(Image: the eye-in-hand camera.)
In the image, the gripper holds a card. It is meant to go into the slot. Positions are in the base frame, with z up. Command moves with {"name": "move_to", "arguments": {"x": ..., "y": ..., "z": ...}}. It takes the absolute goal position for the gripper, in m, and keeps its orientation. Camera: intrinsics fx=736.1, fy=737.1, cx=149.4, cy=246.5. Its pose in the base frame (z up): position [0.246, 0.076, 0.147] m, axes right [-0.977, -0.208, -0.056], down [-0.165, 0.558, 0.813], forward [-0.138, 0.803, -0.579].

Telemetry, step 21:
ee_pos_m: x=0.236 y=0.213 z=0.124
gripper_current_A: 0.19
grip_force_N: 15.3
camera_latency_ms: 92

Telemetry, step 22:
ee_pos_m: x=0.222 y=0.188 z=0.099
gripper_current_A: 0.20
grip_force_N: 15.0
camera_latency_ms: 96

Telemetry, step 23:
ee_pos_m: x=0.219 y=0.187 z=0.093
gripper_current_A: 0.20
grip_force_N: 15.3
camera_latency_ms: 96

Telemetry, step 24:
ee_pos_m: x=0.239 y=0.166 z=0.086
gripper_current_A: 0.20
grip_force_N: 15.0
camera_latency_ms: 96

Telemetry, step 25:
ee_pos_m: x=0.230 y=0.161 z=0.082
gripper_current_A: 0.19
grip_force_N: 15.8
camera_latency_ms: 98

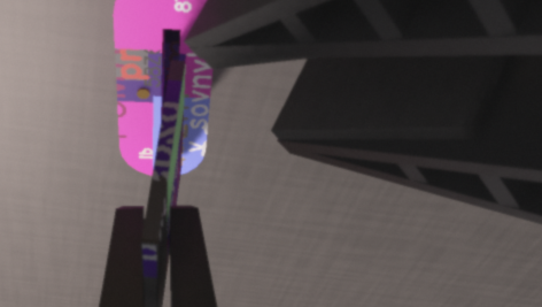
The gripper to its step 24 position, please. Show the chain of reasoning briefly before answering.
Now at x=0.230 y=0.161 z=0.082
Move by x=0.009 y=0.005 z=0.004
x: 0.230 + 0.009 = 0.239
y: 0.161 + 0.005 = 0.166
z: 0.082 + 0.004 = 0.086
Final answer: {"name": "move_to", "arguments": {"x": 0.239, "y": 0.166, "z": 0.086}}
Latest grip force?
15.8 N
